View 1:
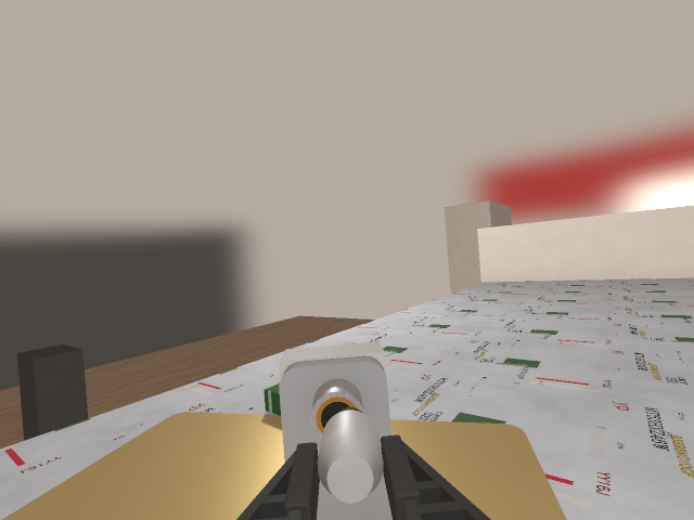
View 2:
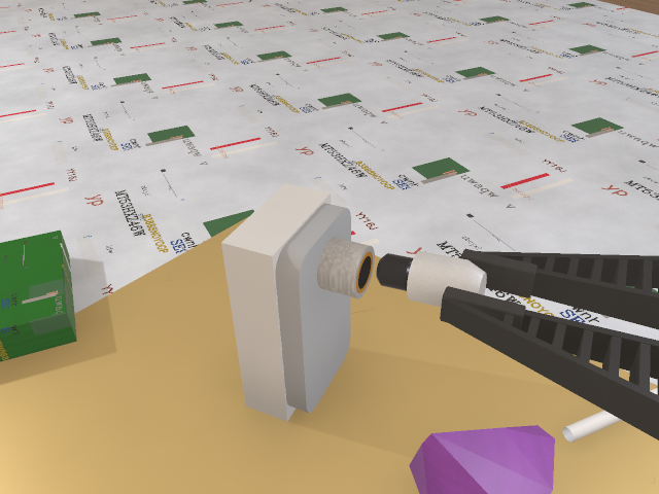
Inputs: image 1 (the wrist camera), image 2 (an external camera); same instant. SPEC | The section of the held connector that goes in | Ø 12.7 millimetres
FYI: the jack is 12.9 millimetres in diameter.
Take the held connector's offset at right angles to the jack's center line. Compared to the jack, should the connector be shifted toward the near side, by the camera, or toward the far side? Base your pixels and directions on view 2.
Toward the near side, 4 mm.
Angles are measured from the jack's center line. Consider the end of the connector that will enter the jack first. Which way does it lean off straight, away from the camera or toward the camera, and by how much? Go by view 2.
Away from the camera, 4°
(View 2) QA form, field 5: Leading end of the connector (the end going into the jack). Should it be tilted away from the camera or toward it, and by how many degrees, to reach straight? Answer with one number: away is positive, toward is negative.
-4°
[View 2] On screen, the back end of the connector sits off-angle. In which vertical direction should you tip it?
Down
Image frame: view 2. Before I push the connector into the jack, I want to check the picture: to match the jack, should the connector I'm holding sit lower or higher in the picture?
lower
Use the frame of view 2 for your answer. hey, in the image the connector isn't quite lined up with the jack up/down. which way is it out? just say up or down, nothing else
up
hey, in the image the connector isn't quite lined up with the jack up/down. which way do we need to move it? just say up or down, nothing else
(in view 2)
down
